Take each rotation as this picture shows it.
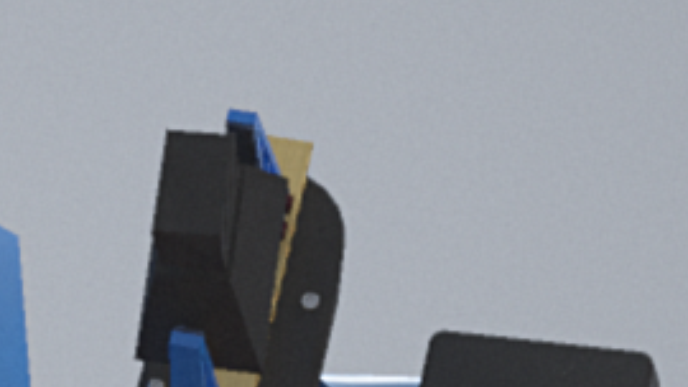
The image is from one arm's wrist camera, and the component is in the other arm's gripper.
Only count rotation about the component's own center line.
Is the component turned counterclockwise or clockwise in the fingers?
Counterclockwise
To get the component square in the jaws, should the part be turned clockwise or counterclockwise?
Clockwise
